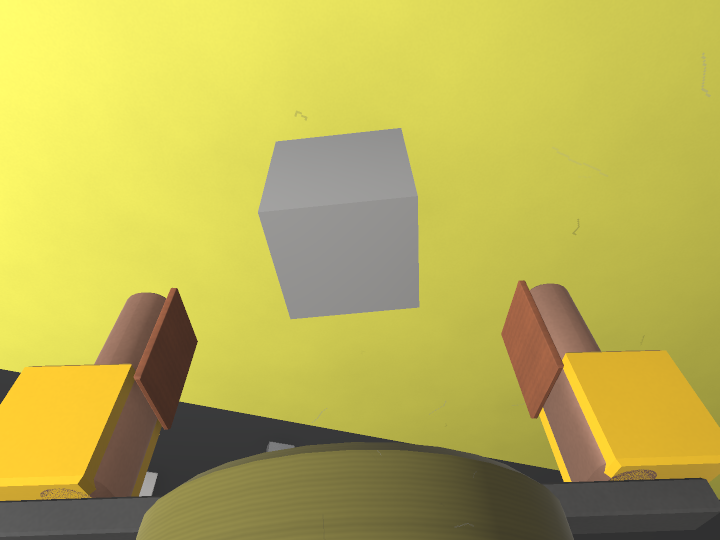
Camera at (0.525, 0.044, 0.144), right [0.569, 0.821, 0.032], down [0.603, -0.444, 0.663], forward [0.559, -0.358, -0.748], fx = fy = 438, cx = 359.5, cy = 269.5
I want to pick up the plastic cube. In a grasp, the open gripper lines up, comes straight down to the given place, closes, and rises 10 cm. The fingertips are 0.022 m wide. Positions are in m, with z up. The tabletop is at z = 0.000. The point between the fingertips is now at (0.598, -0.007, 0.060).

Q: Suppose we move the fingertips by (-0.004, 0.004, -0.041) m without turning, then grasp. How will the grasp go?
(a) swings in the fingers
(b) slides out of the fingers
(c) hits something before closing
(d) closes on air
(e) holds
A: e

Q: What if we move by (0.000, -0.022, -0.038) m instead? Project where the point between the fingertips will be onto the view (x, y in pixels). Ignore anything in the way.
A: (299, 258)

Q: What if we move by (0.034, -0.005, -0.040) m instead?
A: (388, 289)

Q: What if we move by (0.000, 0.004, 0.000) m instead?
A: (362, 305)

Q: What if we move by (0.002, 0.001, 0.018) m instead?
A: (361, 368)
